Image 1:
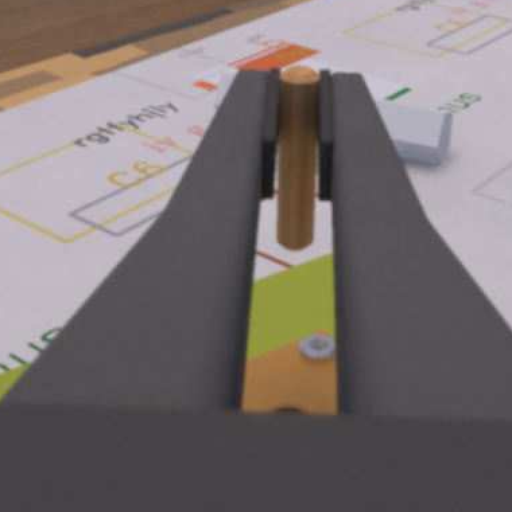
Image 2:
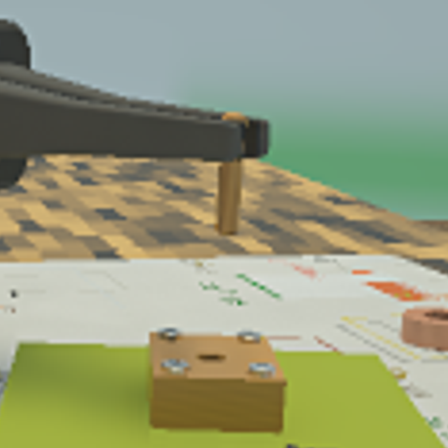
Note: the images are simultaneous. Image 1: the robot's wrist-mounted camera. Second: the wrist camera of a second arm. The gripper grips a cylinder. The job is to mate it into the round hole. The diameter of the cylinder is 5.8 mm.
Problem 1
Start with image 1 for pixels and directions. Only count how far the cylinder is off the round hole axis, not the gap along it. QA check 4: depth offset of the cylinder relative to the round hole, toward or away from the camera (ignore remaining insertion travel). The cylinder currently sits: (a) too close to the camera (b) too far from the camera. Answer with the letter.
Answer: b

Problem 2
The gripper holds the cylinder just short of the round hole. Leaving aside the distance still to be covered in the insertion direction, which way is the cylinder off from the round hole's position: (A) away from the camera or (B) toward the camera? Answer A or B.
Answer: A
